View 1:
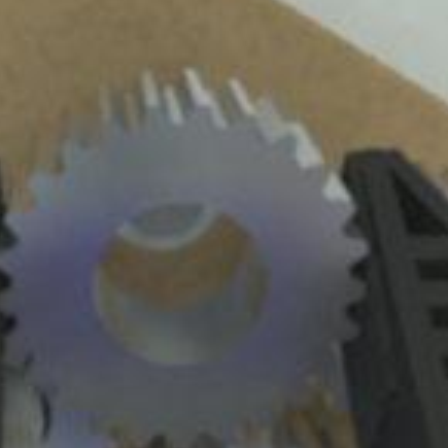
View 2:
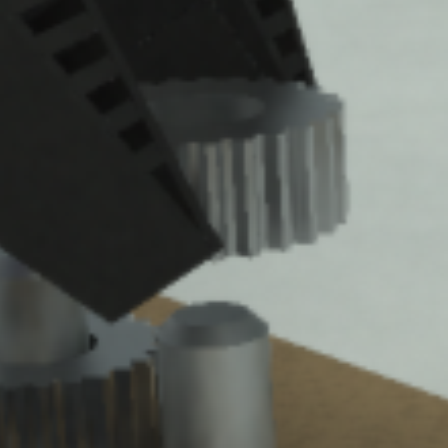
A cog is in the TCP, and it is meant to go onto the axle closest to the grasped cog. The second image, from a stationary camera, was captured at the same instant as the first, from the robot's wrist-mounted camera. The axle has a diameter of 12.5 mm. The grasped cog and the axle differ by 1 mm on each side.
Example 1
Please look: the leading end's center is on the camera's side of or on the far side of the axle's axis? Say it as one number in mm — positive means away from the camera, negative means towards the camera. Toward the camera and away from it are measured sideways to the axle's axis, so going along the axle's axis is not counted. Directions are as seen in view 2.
0
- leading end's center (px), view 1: (169, 234)
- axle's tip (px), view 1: (162, 198)
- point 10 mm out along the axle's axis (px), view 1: (169, 232)
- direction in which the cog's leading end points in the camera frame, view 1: [0.02, -0.33, 0.94]
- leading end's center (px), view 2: (205, 221)
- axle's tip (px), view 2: (211, 313)
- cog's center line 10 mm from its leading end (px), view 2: (200, 132)
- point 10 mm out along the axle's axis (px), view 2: (206, 226)
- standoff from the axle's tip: 11 mm
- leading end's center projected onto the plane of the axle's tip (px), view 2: (211, 313)
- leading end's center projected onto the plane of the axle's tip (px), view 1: (162, 198)
